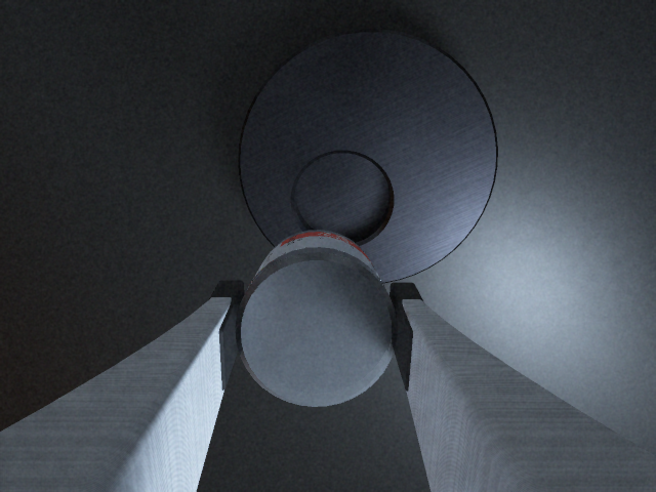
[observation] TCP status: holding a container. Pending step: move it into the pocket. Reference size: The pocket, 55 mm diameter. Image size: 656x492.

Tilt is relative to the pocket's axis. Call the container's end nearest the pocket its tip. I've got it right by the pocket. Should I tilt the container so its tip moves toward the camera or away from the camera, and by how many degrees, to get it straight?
Tip toward the camera, 14°
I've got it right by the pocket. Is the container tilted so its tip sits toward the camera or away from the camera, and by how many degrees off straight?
Tip away from the camera, 14°
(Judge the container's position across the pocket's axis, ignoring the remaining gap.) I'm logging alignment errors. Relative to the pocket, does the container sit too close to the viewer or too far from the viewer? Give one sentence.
It sits too far from the viewer.
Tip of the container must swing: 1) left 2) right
2
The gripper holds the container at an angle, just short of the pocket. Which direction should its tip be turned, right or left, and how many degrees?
Right, 2 degrees
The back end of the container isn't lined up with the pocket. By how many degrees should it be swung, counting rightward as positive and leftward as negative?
-2°
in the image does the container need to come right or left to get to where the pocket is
right
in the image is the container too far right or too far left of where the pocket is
too far left
